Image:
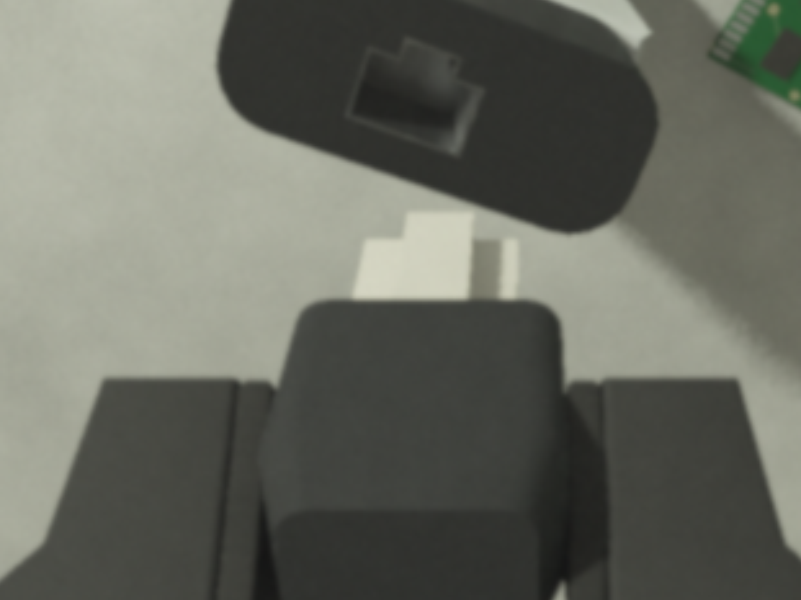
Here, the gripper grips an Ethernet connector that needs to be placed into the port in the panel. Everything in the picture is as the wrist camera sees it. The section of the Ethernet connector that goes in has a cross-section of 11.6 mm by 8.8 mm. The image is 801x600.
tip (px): (443, 275)
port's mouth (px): (414, 103)
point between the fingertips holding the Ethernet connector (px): (425, 409)
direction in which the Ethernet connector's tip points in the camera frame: [0.00, -0.58, 0.82]
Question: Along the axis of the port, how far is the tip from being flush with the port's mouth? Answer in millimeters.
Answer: Hard to tell when looking along the axis: about 32 to 47 mm. A look from the side would settle it.
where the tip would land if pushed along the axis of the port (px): (439, 130)
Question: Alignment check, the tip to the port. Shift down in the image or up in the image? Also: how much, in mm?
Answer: 2.9 mm up
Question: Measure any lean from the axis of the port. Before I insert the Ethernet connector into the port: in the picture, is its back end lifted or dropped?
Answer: Dropped
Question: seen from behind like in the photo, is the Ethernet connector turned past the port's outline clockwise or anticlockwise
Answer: anticlockwise
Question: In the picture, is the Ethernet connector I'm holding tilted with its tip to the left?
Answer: No
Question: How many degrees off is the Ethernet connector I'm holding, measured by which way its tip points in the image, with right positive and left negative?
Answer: 4°
